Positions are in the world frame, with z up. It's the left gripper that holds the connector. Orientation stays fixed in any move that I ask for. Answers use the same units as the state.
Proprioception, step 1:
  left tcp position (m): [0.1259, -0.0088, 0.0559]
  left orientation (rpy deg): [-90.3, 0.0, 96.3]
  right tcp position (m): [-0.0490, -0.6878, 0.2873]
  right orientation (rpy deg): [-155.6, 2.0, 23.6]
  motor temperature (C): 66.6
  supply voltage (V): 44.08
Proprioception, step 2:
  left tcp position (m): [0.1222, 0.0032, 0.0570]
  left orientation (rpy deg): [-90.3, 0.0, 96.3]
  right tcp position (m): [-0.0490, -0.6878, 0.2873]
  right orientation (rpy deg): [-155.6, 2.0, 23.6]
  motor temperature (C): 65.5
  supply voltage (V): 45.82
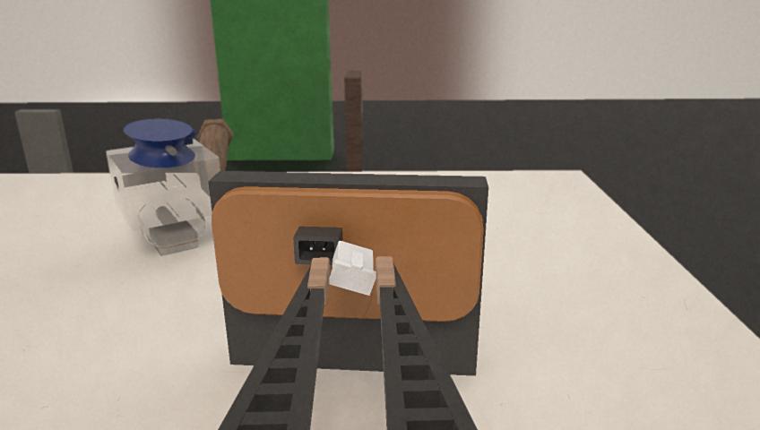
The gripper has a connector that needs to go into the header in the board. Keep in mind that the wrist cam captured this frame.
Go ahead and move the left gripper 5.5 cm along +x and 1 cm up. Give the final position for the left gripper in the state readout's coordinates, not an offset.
[0.1772, 0.0032, 0.0670]
